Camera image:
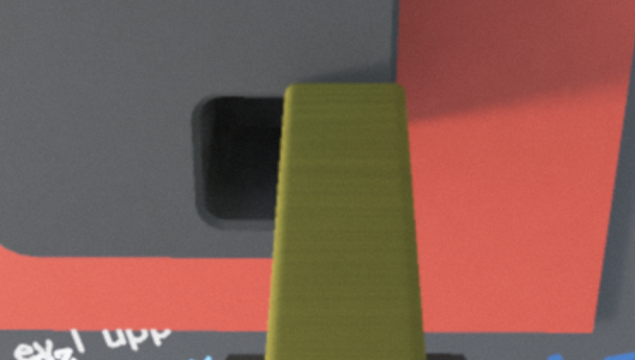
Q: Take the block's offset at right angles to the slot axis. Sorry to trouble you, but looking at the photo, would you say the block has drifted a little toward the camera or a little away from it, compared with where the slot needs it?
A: toward

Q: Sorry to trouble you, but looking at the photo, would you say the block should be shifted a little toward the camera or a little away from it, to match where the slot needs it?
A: away

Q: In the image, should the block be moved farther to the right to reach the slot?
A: No

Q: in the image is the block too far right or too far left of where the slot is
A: too far right

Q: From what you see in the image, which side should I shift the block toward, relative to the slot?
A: The left
